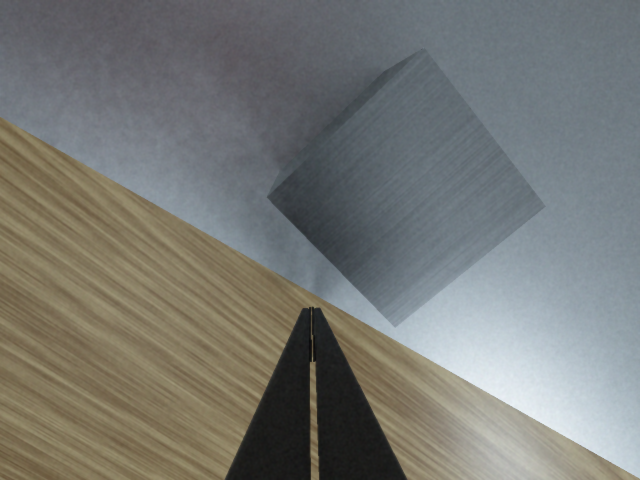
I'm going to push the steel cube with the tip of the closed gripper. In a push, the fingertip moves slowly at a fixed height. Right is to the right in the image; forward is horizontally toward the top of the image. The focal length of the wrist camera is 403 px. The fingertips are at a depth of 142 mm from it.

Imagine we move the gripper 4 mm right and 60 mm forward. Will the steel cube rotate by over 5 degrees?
Yes.

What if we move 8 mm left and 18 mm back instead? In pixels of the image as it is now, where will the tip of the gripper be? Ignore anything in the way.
(291, 362)

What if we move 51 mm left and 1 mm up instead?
(165, 320)
